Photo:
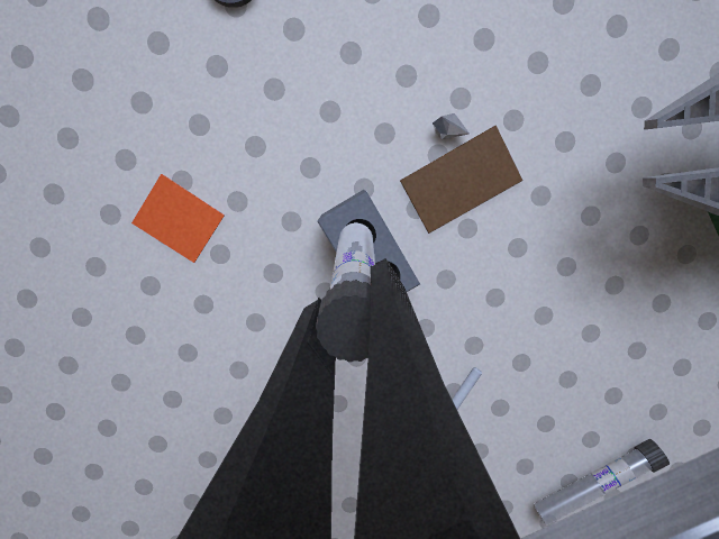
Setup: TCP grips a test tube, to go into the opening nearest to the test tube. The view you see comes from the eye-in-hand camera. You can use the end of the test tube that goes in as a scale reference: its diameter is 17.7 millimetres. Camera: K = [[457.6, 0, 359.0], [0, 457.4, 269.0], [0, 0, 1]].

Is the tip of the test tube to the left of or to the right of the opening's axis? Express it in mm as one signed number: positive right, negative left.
-3
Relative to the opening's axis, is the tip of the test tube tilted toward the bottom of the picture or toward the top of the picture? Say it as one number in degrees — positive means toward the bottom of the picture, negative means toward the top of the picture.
-7
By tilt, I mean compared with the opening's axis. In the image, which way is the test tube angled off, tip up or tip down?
Tip up
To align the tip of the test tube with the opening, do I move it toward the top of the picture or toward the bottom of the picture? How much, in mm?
Down, 3 mm
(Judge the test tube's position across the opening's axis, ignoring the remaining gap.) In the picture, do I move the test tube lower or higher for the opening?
Move it lower in the picture.
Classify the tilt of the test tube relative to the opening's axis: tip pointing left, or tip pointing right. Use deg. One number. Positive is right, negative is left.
2
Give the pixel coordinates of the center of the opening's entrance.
(359, 235)
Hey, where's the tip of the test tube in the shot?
(356, 239)
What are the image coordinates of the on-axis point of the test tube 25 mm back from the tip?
(355, 252)
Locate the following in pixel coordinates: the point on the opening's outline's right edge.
(376, 235)
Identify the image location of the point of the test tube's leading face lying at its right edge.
(371, 239)
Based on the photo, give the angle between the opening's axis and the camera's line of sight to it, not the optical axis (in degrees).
7°
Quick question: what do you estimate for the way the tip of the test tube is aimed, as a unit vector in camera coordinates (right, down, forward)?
[0.00, -0.31, 0.95]
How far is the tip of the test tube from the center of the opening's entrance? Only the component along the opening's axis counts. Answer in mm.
Unclear when looking along the axis: roughly 32 to 62 mm. A side view would help.
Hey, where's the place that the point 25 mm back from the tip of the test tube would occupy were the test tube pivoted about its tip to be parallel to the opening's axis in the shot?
(357, 245)
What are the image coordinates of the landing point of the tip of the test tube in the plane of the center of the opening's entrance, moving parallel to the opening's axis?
(354, 230)
